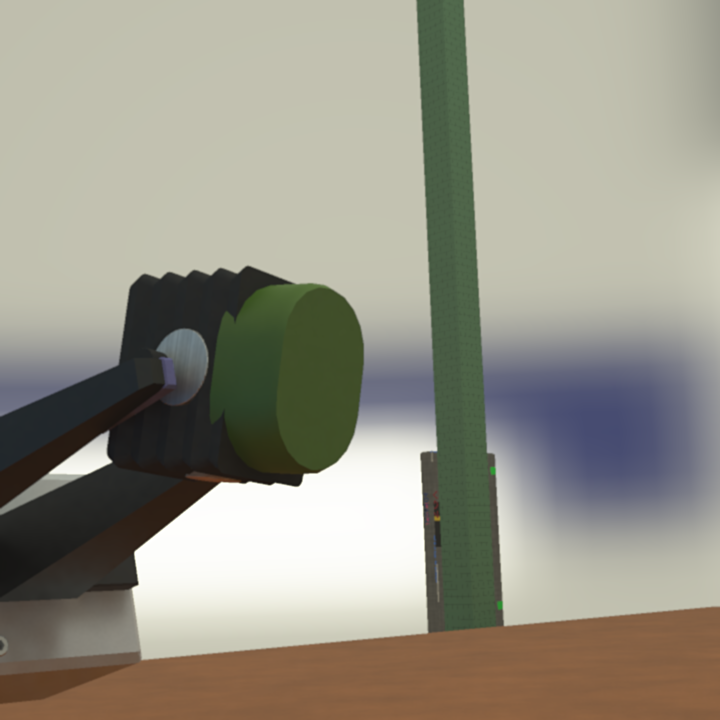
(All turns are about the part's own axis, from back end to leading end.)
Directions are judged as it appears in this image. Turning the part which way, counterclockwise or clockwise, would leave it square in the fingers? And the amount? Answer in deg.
counterclockwise, 7°
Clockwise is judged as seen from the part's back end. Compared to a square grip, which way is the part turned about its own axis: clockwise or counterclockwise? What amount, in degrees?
counterclockwise, 7°
